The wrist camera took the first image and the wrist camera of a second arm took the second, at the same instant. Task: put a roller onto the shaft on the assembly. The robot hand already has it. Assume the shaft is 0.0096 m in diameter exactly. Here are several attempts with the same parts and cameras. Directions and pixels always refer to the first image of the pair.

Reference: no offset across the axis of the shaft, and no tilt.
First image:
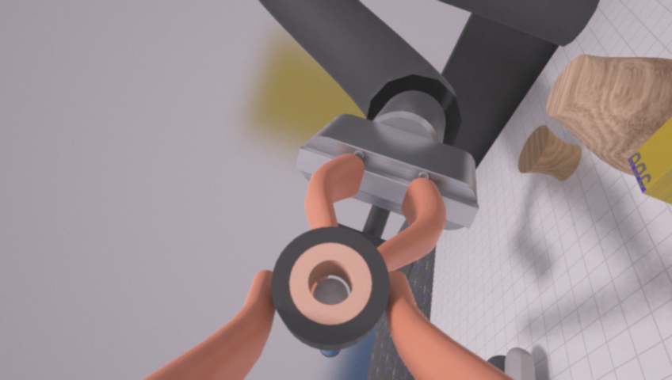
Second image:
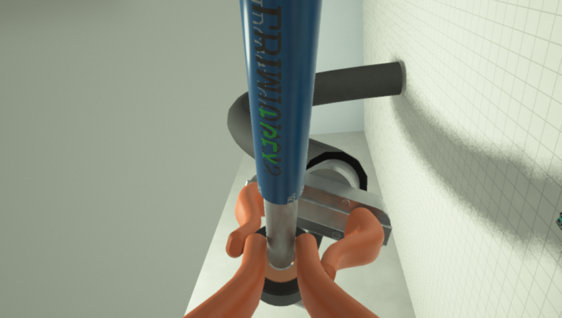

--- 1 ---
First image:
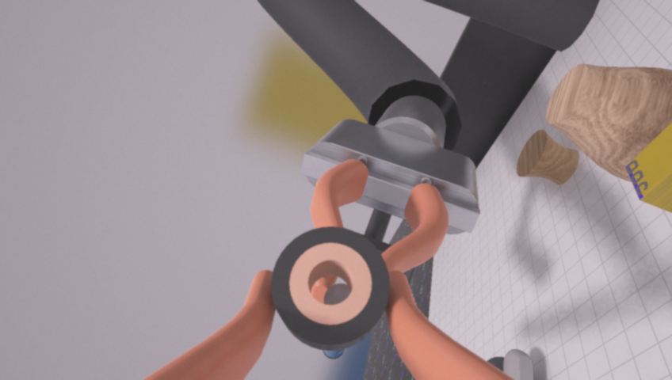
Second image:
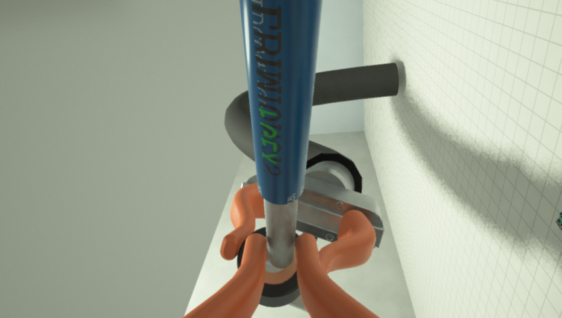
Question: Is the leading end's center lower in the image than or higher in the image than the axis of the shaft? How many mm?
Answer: Higher, 0.3 mm
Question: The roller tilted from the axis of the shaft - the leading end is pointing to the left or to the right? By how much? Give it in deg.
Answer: 0°
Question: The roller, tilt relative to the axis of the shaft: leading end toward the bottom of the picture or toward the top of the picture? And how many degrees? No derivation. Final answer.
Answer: 0°
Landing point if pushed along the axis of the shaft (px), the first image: (330, 298)

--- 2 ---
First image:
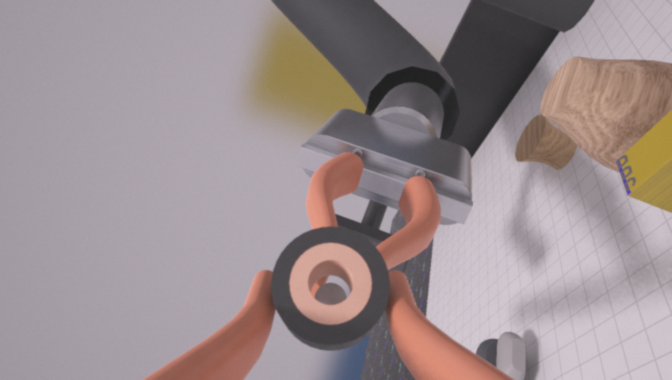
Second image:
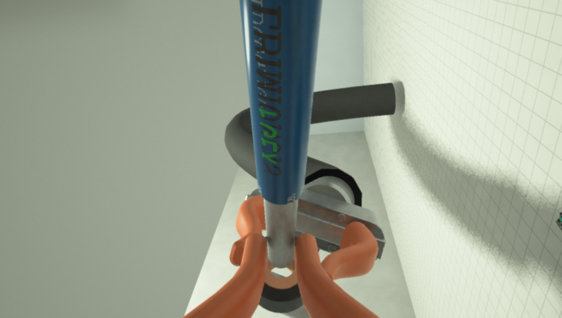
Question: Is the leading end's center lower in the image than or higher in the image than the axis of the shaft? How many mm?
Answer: Lower, 0.6 mm
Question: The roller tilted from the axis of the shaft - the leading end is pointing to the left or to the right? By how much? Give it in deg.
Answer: 0°
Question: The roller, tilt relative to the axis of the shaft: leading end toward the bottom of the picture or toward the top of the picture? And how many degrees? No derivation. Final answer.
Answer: Down, 3°
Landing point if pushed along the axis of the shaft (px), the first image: (330, 300)

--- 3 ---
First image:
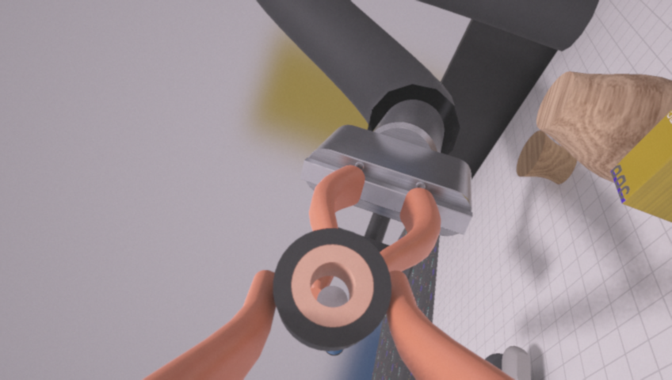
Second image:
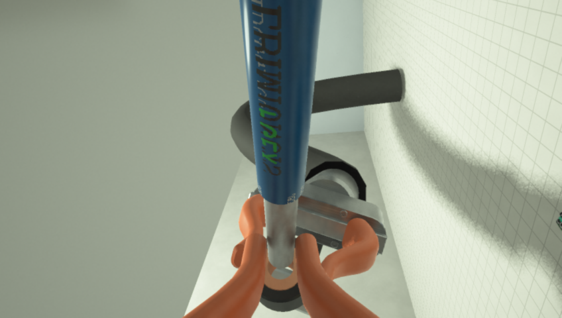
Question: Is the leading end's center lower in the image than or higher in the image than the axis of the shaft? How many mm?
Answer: Lower, 1.4 mm
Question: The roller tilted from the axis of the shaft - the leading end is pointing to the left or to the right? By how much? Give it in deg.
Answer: Left, 4°
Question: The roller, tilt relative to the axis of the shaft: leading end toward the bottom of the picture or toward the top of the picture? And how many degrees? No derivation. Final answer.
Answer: Up, 1°
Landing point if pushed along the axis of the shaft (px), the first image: (329, 305)
